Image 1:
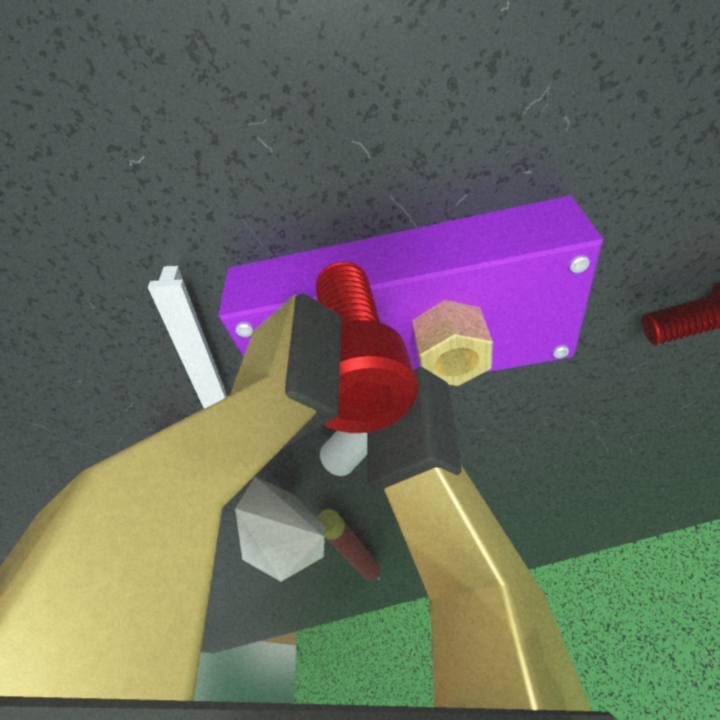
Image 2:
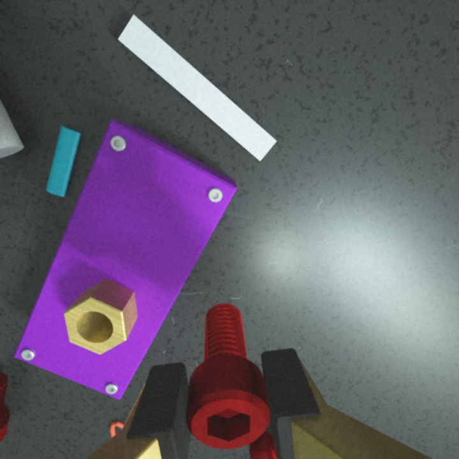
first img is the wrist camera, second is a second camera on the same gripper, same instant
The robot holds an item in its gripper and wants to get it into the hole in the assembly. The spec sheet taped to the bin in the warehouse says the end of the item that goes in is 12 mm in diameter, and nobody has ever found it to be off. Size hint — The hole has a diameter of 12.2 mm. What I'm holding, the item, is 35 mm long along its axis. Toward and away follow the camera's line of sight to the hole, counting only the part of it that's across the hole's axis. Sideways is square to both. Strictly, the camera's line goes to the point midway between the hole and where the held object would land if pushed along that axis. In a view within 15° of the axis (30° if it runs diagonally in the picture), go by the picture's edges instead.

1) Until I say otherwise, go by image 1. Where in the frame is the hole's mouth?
(456, 362)
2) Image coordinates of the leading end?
(341, 283)
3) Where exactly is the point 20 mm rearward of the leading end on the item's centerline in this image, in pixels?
(353, 343)
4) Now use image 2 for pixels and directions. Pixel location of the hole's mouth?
(94, 327)
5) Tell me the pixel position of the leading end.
(223, 317)
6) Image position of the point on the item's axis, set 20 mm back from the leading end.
(225, 367)
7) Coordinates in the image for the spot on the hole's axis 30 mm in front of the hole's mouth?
(39, 406)
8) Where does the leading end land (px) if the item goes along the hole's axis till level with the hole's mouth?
(223, 315)
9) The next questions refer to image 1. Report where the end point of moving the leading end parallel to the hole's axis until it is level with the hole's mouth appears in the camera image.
(341, 281)
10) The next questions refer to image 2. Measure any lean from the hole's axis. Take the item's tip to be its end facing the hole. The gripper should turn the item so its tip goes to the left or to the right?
So the tip goes to the right.
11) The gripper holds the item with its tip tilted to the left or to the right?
The tip is tilted to the left.
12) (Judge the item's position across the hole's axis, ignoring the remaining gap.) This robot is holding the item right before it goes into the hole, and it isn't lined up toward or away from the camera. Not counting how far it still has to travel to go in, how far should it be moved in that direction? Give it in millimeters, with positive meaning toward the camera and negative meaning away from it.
-19.3 mm
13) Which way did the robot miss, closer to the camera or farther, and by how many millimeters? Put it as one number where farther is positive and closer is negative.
-19.3 mm
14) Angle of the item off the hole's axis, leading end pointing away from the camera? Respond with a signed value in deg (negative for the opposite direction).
-5
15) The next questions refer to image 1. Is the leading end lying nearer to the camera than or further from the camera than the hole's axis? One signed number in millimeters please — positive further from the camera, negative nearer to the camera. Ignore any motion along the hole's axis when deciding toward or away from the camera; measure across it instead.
-36.1
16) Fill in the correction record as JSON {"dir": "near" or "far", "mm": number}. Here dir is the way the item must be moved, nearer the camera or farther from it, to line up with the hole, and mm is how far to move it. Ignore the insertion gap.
{"dir": "far", "mm": 36.1}
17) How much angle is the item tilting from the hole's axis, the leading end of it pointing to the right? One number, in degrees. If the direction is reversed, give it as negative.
-5
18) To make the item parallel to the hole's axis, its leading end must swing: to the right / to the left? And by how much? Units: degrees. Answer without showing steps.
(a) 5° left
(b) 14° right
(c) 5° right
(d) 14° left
c
